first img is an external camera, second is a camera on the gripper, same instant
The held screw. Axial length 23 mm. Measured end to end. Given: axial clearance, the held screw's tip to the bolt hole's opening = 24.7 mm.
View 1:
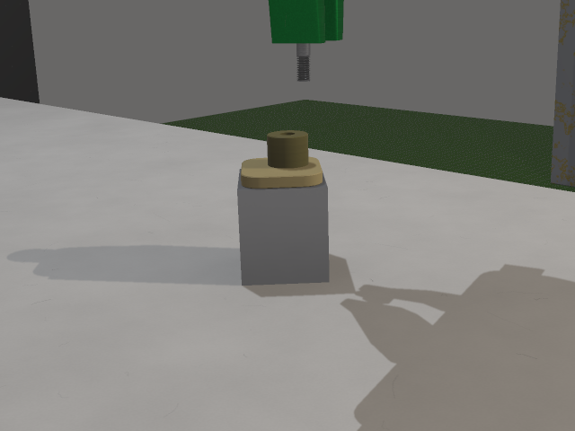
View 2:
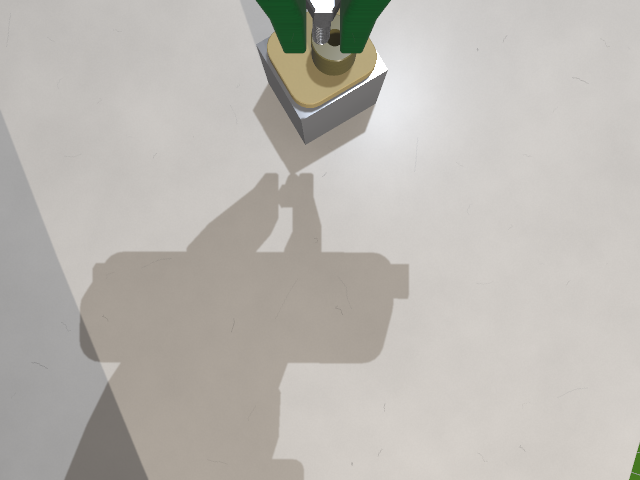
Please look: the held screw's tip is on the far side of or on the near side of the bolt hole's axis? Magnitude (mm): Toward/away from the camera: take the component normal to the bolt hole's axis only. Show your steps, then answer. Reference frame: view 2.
View 2: leading end at (320, 36), bolt hole at (334, 37)
View 1: leading end at (303, 81), bolt hole at (287, 133)
Let g be the gap along the axis, d the offset away from view 2's camera, and s the offset to the right in view 2
s ≈ -5.0 mm
In view 2 it looks 0.1 mm out along the axis: 0.45 g + 0.89 d + 0.03 s = 0.1
In view 1 it looks 22.5 mm out along the axis: 0.98 g + 0.09 d + 0.15 s = 22.5
Solving: g = 24.9 mm, d = -12.3 mm
Answer: 12.3 mm to the near side
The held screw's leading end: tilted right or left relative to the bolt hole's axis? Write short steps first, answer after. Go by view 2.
Leading end at (320, 36)
20 mm back along its center line: (323, 2)
If it were straight, that would be at (320, 1)
The difference has a component of 2.7 px right
At about 3.5 px/mm, that's 2.7 / 3.5 = 0.8 mm
Its top leans asin(0.8 / 20) = 2° that way, so its leading end points left
Answer: Left
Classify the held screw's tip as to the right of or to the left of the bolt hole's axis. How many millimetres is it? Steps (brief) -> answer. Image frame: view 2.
Leading end at (320, 36), bolt hole at (334, 37)
Gap along the axis ≈ 24.7 mm
Pushed straight in, it lands at (321, 67)
Its miss has a component of 12.9 px left
Scale that way ≈ 2.57 px/mm
Offset = 12.9 / 2.57 = 5.0 mm
Answer: 5.0 mm left
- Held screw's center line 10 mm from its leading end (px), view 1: (303, 57)
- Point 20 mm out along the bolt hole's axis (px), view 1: (285, 89)
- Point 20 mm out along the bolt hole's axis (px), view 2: (336, 8)
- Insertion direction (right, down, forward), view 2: [0.00, 0.03, 1.00]
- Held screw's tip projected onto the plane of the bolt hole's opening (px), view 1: (305, 137)
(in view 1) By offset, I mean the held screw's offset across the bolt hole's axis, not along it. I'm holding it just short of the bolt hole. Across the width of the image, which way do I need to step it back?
To the left.
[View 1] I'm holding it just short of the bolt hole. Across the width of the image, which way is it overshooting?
To the right.
